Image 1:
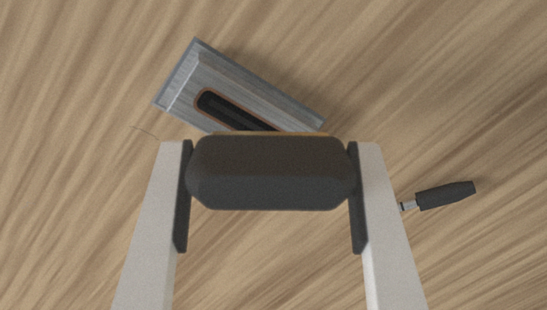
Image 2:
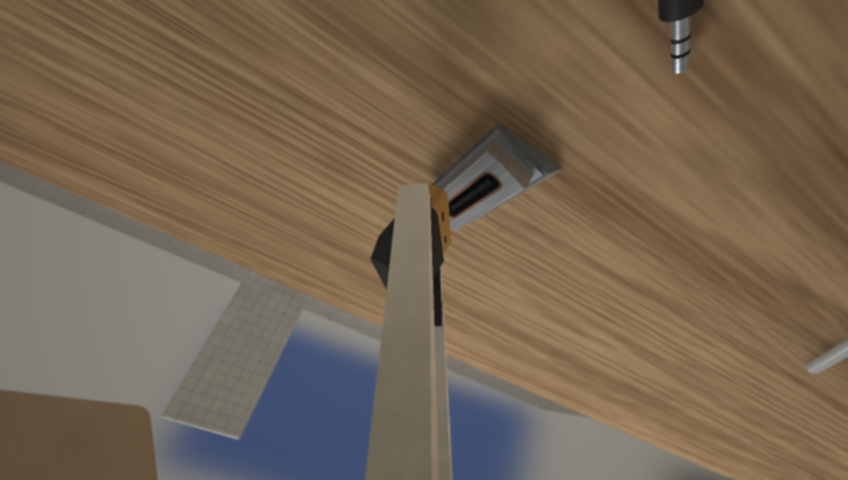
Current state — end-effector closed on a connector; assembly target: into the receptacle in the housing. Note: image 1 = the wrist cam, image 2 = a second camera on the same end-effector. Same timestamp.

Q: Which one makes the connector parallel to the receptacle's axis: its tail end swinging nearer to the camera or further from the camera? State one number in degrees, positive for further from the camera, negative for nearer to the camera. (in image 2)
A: -9

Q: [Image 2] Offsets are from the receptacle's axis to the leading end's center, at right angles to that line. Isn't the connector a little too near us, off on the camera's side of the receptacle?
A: Yes

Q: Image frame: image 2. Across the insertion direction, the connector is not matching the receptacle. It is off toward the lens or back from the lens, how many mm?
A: Toward the lens, 3 mm.

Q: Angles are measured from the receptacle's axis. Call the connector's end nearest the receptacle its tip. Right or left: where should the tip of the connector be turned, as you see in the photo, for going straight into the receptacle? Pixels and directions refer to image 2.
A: left

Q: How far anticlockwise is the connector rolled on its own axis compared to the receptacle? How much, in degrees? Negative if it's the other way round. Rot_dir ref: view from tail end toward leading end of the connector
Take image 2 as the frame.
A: +34

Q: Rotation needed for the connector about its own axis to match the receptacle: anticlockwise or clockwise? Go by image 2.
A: Clockwise

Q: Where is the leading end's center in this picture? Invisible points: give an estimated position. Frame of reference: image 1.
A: (269, 142)

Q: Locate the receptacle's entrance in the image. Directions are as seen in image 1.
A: (246, 123)

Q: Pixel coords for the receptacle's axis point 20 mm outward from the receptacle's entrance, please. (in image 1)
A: (254, 155)

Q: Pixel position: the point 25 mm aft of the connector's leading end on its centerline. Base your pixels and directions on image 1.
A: (270, 183)

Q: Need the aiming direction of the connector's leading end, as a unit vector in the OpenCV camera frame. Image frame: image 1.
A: [-0.01, -0.39, 0.92]

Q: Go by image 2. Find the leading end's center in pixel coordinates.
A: (442, 217)

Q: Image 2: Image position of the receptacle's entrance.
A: (468, 197)

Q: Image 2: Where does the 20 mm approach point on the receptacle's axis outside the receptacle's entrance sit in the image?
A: (443, 233)

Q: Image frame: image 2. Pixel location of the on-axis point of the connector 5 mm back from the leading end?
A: (434, 227)

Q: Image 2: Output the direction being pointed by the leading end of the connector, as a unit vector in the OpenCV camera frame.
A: [0.58, -0.73, 0.36]

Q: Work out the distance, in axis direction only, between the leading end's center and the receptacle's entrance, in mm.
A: 17 mm

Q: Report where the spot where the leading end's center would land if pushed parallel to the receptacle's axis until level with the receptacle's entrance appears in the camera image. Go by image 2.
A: (464, 187)

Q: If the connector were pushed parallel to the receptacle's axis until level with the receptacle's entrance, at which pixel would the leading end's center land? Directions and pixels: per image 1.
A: (261, 117)

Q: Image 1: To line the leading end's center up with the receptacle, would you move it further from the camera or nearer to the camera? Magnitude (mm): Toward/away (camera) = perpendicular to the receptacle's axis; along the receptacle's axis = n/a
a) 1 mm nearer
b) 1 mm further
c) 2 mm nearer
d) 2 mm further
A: b
